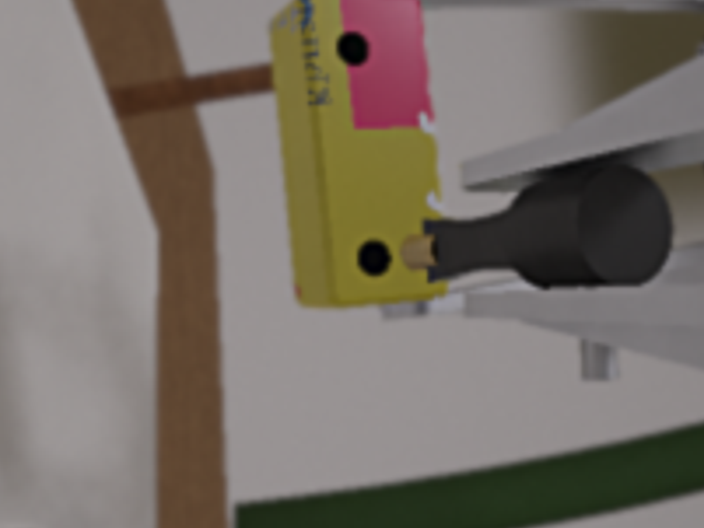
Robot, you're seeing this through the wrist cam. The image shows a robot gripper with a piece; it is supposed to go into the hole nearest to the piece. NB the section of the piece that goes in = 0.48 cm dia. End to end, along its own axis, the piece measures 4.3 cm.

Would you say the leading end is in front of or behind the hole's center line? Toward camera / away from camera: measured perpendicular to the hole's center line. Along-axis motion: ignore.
In front
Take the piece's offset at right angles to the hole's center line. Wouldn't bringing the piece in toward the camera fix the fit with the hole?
No
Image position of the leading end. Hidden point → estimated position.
[416, 252]
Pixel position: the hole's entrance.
[374, 258]
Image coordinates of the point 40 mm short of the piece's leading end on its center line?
[607, 228]
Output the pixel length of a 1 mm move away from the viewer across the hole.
6.4
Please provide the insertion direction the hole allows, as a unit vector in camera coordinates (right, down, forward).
[-0.25, -0.03, 0.97]
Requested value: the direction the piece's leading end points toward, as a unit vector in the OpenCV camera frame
[-0.25, -0.02, 0.97]
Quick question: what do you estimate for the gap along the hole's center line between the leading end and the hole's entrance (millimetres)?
21.5 mm
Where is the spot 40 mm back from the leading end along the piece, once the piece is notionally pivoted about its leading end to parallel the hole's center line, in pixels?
[608, 233]
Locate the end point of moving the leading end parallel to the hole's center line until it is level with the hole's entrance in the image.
[352, 259]
